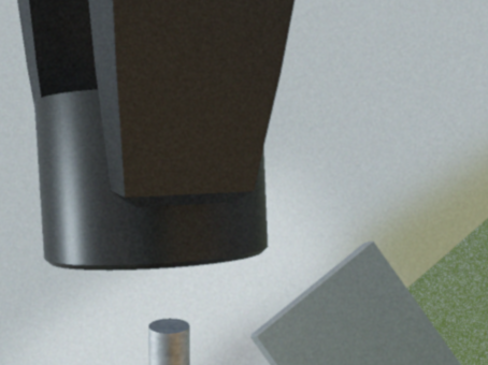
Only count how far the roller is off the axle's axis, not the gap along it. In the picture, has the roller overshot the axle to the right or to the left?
It has overshot to the left.
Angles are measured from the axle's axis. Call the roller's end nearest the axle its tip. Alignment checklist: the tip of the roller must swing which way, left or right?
left
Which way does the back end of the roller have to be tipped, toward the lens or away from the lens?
Toward the lens
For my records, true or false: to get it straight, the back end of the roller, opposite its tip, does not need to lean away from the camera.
True
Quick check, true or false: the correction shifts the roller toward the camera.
True
